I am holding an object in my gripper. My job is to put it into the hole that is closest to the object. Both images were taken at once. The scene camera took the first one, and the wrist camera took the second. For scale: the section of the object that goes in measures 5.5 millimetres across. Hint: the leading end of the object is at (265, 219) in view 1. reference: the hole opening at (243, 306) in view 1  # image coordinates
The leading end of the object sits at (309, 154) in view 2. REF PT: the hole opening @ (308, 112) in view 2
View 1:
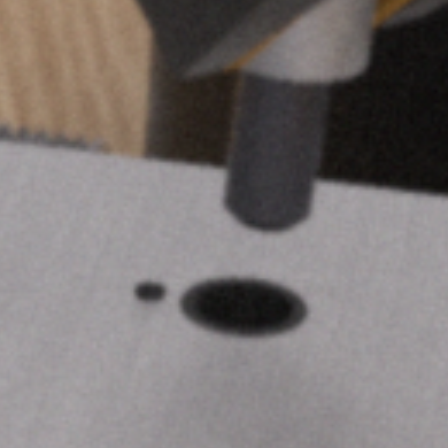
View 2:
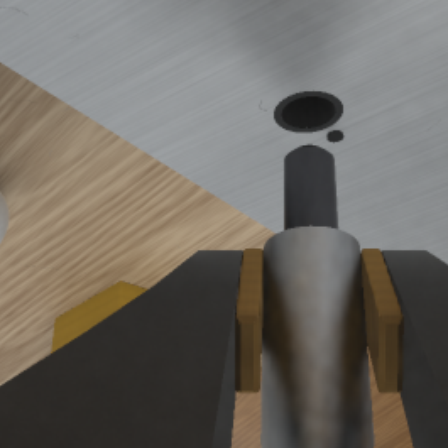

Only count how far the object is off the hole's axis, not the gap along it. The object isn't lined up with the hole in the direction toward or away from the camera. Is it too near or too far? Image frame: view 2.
Too near
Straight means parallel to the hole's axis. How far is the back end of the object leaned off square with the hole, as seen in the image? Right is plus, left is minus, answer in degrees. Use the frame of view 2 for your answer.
-4.4°
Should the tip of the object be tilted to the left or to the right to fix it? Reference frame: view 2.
The tip should be tilted to the left.
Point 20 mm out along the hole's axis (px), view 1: (266, 8)
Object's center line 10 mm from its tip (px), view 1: (286, 67)
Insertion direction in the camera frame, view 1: [-0.08, 0.88, 0.46]
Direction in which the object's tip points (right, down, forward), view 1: [-0.13, 0.90, 0.41]
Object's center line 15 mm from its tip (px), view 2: (312, 288)
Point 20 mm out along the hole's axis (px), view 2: (329, 279)
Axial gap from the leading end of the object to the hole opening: 6.1 mm
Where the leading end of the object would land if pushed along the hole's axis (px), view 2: (303, 109)
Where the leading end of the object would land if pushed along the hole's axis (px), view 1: (258, 307)
